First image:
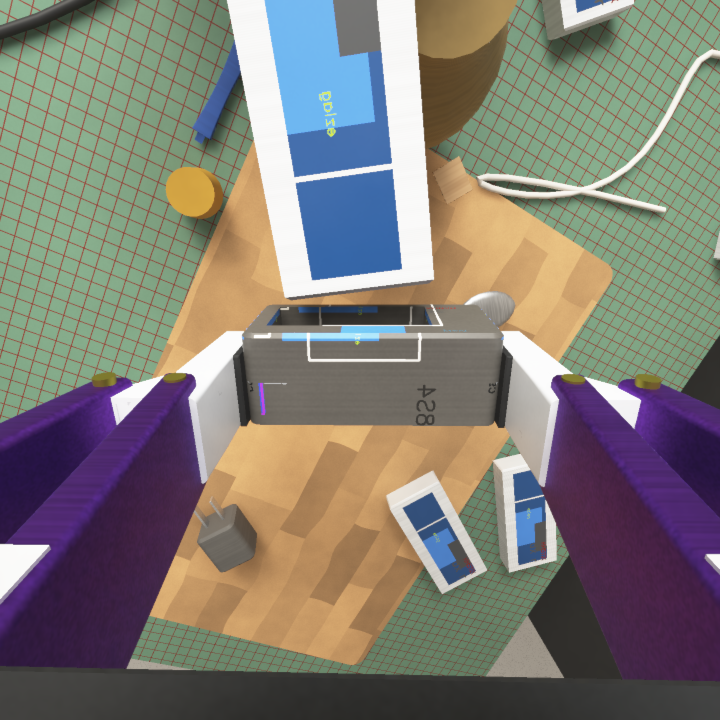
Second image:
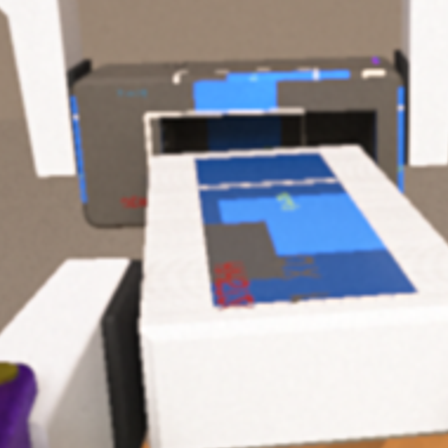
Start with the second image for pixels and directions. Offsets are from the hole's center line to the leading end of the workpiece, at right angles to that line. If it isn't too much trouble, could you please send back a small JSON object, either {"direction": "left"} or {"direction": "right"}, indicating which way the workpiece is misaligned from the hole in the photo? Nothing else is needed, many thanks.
{"direction": "left"}
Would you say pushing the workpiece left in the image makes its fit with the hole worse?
Yes
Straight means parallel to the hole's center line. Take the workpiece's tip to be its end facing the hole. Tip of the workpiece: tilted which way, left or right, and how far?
7° to the left
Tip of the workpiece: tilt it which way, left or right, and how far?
7° to the right
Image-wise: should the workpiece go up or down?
Up
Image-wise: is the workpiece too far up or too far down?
Too far down
